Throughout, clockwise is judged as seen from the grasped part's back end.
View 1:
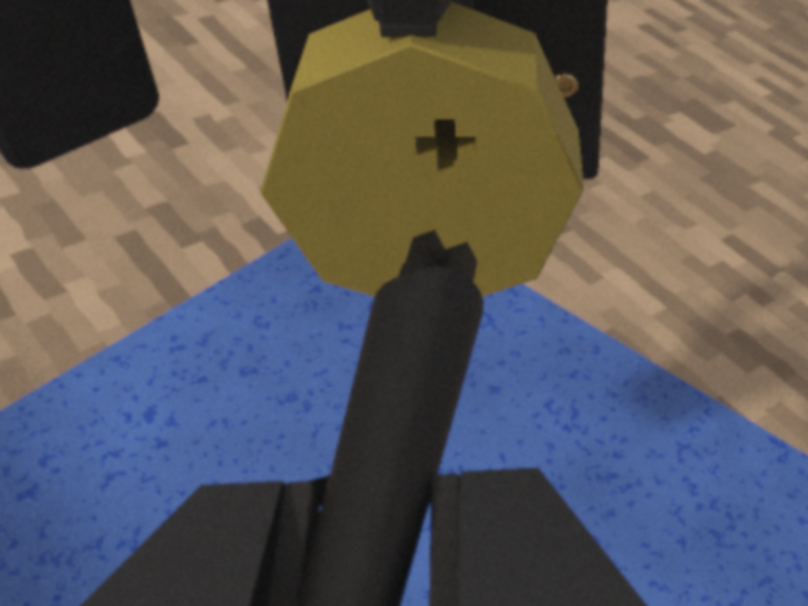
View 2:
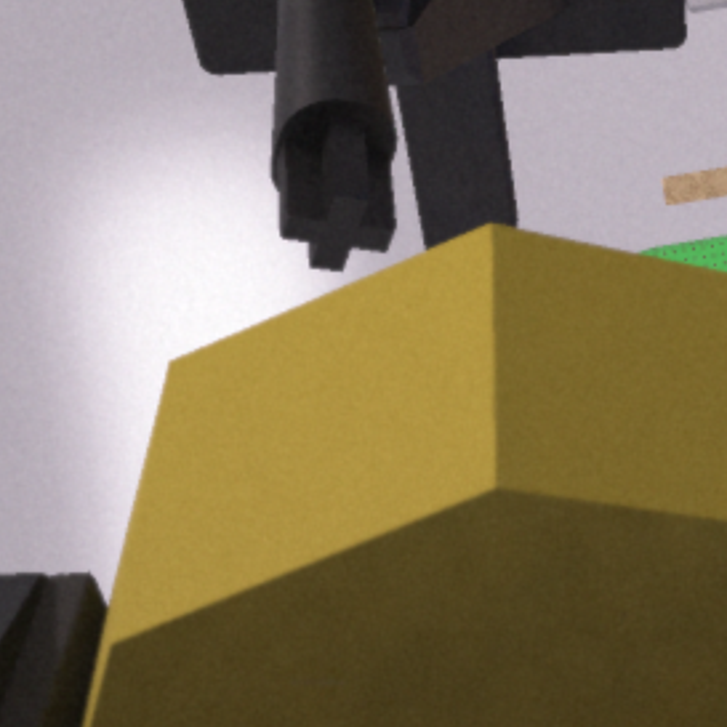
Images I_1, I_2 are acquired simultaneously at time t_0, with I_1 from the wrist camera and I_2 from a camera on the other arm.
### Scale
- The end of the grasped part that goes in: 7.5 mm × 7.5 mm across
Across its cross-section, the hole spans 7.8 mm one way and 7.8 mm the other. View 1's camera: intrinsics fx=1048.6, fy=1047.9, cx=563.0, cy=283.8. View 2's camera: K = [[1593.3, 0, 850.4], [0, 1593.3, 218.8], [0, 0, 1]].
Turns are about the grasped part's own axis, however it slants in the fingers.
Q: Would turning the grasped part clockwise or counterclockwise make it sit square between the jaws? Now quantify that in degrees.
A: Clockwise, 23 deg

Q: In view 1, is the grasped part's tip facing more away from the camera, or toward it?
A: Away
